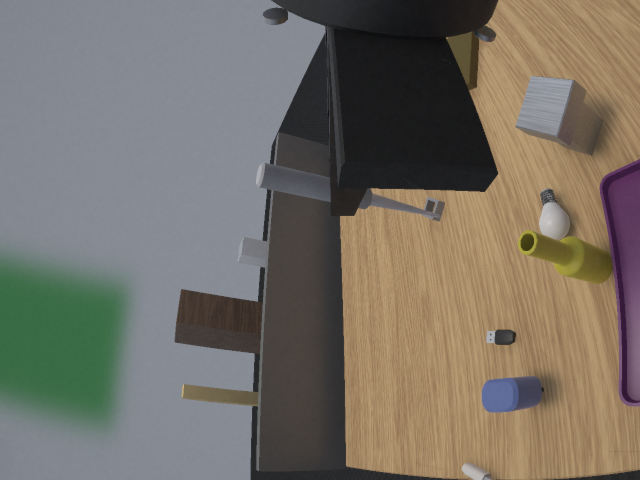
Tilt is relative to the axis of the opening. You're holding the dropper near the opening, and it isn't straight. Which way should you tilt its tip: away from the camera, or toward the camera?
toward

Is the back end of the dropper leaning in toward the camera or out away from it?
toward

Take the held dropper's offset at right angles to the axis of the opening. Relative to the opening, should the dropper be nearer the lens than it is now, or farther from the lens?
Nearer

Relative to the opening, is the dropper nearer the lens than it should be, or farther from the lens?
Farther

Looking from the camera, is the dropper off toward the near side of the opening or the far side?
Far side
